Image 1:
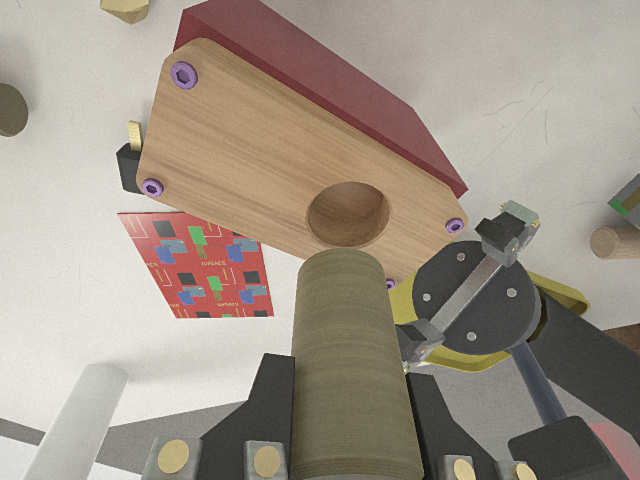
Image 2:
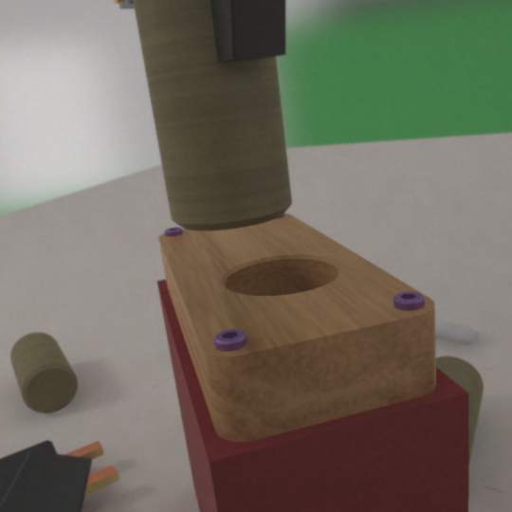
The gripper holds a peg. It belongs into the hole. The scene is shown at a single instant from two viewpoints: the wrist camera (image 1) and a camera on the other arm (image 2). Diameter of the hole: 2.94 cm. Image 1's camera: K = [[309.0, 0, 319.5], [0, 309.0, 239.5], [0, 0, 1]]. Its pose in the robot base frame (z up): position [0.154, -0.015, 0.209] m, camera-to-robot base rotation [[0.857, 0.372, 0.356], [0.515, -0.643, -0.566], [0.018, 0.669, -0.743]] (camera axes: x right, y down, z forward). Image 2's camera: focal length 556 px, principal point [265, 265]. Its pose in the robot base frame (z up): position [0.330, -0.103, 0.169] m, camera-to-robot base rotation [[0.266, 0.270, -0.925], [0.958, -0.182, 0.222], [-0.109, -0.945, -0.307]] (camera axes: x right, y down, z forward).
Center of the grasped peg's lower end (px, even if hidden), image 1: [340, 275]
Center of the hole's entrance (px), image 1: [348, 218]
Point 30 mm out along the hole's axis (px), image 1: [358, 284]
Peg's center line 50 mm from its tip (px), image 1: [350, 448]
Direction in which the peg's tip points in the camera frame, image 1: [0.01, -0.66, 0.75]
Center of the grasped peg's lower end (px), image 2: [233, 217]
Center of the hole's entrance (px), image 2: [281, 273]
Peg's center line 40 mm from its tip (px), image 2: [207, 39]
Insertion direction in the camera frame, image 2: [0.11, 0.95, 0.31]
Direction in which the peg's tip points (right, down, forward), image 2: [0.12, 0.95, 0.28]
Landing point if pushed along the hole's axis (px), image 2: [241, 284]
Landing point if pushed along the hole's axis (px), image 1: [337, 241]

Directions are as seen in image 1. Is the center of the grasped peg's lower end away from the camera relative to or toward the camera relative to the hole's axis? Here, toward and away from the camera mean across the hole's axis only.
Away

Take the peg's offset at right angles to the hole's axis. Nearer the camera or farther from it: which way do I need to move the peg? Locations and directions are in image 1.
Nearer the camera.

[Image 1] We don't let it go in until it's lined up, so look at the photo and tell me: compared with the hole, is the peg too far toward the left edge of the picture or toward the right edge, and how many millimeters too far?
Toward the left edge, 5.1 mm

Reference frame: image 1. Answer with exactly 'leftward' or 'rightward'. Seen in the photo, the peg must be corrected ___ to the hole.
rightward

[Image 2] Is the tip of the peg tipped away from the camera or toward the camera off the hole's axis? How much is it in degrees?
Toward, 1 deg
